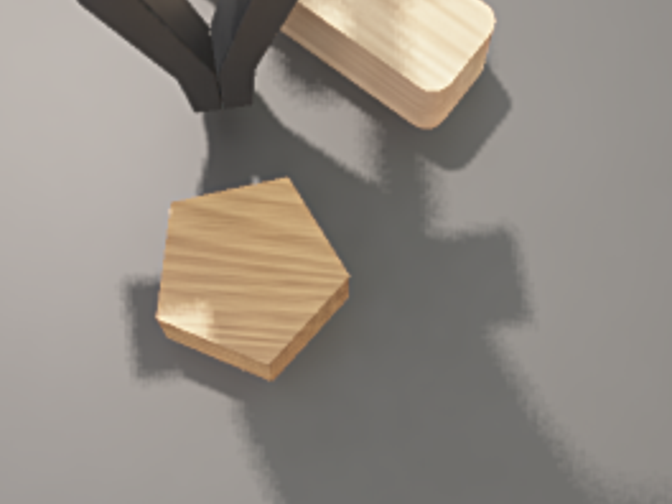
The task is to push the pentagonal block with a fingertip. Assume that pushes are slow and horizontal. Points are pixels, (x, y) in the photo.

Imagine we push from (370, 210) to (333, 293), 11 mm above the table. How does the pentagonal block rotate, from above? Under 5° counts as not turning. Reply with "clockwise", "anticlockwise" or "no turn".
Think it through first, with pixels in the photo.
In the photo, it goes mostly down.
The center of mass is at (249, 278).
The push's line passes right of the center of mass.
Pushing down, right of the center of mass, turns it clockwise.
Answer: clockwise
